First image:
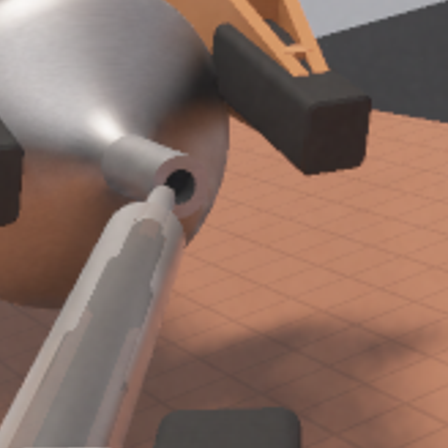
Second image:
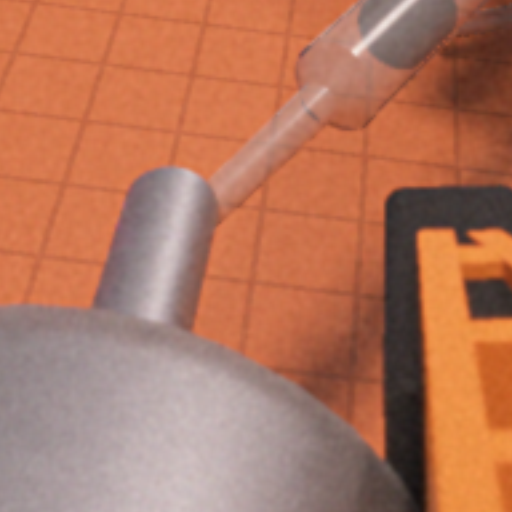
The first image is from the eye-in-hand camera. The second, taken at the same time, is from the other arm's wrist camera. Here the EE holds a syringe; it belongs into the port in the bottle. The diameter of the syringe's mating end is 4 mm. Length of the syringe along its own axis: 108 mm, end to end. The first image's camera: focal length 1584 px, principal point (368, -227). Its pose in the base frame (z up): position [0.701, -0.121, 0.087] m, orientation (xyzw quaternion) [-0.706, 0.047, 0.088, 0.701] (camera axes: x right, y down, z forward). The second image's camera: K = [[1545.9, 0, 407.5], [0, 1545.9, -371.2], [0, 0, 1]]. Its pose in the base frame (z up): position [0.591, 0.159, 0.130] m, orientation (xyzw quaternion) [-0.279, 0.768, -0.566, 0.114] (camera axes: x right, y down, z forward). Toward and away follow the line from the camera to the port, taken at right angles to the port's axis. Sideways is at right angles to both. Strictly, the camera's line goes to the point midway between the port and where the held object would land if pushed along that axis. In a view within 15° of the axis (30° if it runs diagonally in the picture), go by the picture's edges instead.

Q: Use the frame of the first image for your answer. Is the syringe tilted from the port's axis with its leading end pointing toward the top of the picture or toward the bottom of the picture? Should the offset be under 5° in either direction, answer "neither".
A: up
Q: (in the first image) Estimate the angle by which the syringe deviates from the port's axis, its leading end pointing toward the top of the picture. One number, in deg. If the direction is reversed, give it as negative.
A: 14
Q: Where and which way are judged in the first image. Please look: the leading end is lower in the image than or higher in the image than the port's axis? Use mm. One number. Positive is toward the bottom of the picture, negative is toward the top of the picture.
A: 2.2
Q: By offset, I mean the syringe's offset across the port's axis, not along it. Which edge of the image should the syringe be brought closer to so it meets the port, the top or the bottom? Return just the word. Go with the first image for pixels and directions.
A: top
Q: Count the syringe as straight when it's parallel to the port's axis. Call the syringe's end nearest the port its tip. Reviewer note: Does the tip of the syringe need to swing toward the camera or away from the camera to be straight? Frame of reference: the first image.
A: The tip needs to swing 23° toward the camera.
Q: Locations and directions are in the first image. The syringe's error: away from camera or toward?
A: Toward the camera.
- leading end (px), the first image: (162, 198)
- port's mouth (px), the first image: (179, 186)
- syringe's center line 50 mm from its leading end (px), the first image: (108, 328)
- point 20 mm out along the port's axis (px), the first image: (244, 215)
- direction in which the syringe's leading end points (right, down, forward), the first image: [-0.03, 0.03, 1.00]
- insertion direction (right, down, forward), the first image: [-0.48, 0.06, 0.88]
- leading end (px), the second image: (206, 209)
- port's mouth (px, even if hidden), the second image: (171, 206)
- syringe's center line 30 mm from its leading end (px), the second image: (385, 39)
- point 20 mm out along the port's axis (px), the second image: (208, 67)
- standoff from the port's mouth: 0.9 mm
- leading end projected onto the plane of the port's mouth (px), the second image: (205, 216)
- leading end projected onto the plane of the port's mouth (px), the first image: (160, 197)
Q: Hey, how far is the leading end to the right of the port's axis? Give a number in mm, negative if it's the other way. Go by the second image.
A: 2.9
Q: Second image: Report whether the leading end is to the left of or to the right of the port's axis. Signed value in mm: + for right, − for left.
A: 2.9
